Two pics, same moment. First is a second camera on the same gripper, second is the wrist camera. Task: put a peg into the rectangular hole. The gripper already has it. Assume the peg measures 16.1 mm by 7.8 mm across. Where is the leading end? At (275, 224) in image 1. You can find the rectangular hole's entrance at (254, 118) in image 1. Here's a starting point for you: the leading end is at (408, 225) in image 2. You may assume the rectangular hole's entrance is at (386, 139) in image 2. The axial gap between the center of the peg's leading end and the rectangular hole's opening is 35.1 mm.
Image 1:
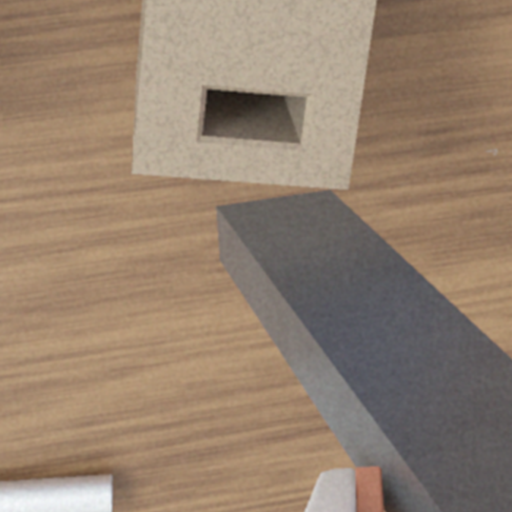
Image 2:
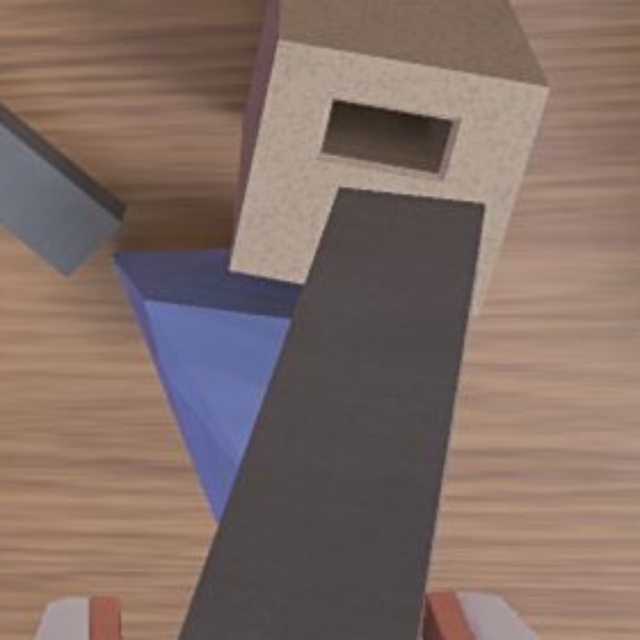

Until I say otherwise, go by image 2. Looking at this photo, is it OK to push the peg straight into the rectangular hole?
Not yet. Tilt the peg's rear end 11° right, pivoting on its leading end. Roll it 9° clockwise, as seen from its rear end. Move the peg 1.0 mm left and 3.6 mm away from the camera. Then guide it straight in.
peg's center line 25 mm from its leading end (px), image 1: (333, 292)
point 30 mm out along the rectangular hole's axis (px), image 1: (272, 185)
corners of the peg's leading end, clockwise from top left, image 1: (215, 206), (330, 189), (332, 242), (219, 260)
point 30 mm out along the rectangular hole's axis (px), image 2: (401, 235)
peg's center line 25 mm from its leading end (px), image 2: (378, 345)
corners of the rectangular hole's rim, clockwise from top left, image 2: (333, 100), (454, 122), (439, 176), (320, 155)
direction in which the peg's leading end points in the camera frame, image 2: [0.33, -0.47, 0.82]
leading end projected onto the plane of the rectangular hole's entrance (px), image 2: (390, 113)
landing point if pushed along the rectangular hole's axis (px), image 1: (254, 140)
